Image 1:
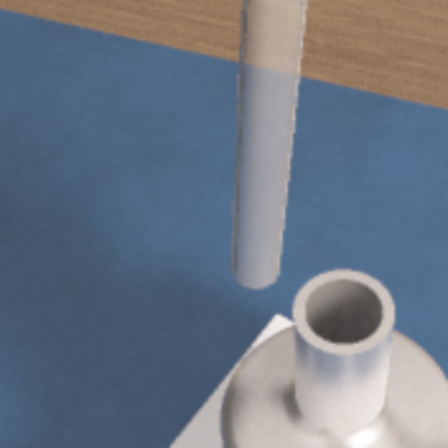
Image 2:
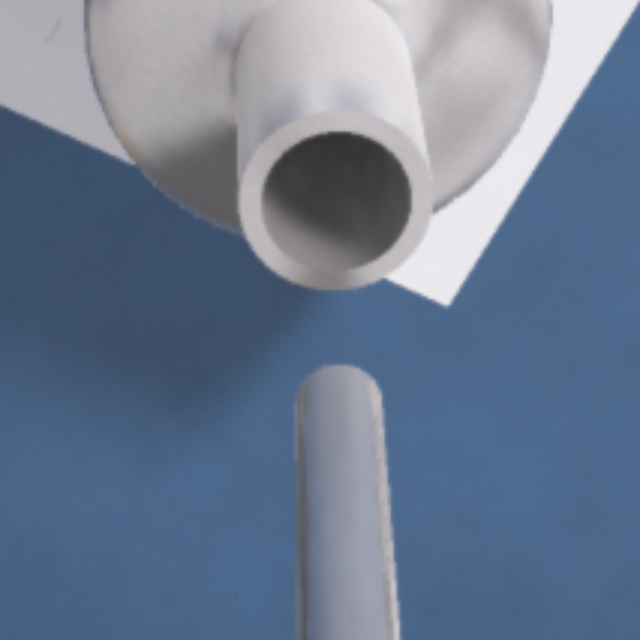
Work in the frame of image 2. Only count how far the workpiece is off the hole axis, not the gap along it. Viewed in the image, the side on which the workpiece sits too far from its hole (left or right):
Left
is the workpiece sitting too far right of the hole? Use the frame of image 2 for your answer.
no
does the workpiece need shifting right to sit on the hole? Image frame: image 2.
yes
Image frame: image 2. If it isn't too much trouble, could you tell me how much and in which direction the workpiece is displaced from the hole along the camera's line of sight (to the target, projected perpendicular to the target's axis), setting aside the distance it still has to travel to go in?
17 mm away from the camera
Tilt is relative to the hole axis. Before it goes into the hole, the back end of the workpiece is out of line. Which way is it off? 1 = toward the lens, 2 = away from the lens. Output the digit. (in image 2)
1
